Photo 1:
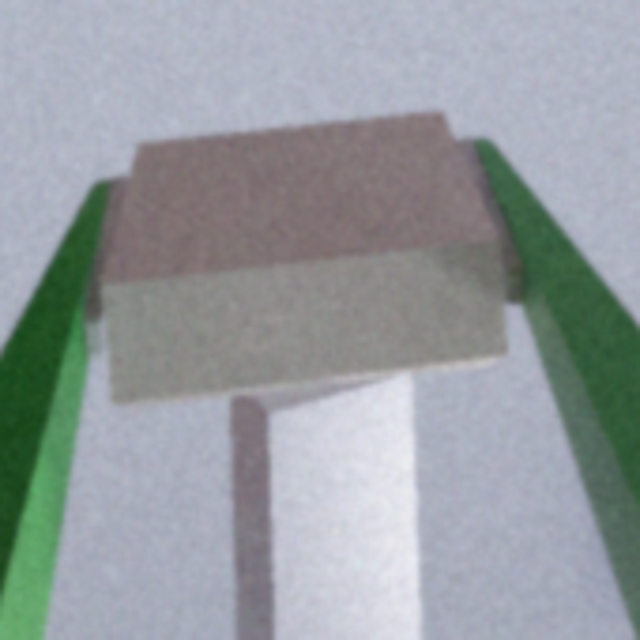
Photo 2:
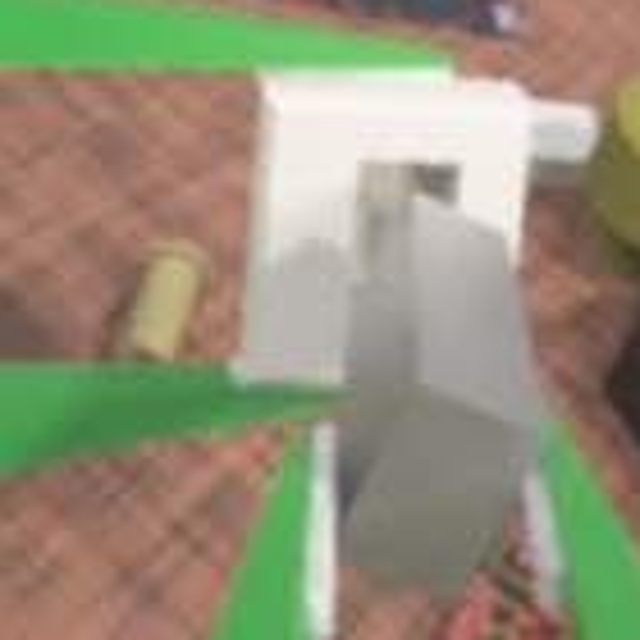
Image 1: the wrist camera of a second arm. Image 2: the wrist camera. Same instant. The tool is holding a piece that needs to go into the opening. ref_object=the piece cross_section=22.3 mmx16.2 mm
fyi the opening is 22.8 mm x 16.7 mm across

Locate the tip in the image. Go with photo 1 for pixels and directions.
(318, 367)

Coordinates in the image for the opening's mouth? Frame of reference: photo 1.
(329, 291)

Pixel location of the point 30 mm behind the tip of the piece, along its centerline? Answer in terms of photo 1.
(324, 576)

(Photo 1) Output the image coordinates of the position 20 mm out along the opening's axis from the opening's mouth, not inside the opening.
(340, 424)

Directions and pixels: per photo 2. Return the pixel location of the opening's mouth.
(404, 229)

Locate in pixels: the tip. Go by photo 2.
(427, 273)

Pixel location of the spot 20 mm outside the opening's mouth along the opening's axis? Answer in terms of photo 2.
(417, 275)

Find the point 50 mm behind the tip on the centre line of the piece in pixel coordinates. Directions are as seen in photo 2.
(436, 452)

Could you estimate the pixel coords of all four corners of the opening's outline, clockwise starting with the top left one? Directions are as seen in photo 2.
(358, 158), (462, 162), (449, 298), (347, 295)

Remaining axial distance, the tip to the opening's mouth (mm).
13 mm

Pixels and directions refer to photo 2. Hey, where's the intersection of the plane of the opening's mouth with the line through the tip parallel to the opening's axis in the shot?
(418, 244)

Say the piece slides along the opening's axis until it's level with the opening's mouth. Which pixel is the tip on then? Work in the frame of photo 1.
(311, 284)

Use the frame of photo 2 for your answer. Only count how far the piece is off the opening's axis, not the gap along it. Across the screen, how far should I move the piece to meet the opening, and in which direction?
1 mm to the left

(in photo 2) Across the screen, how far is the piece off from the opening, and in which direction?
1 mm to the right

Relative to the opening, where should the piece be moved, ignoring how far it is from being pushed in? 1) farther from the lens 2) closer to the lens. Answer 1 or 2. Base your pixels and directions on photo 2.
2

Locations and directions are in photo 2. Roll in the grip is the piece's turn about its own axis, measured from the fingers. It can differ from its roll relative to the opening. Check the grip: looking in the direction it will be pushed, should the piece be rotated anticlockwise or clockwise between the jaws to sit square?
It should be rotated anticlockwise between the jaws.

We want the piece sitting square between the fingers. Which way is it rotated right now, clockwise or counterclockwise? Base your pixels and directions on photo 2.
Right now it's rotated clockwise, by 31°.

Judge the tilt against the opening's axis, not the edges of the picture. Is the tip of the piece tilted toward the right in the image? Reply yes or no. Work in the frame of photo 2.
yes

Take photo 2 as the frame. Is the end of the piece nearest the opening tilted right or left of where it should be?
right

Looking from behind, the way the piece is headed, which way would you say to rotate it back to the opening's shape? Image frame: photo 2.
Counterclockwise.

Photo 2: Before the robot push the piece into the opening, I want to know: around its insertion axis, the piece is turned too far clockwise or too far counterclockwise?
Too far clockwise

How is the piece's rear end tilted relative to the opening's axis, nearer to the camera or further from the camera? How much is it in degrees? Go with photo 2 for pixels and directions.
further, 1°

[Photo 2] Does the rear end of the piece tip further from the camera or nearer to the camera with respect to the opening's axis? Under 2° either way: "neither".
neither

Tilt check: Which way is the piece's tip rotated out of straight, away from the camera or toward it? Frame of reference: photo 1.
The tip is rotated 5° away from the camera.

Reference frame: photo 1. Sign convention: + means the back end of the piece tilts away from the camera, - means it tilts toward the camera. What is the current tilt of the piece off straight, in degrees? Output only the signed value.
-5

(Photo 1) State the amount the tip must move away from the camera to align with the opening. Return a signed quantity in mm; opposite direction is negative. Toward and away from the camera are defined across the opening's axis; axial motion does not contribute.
-2
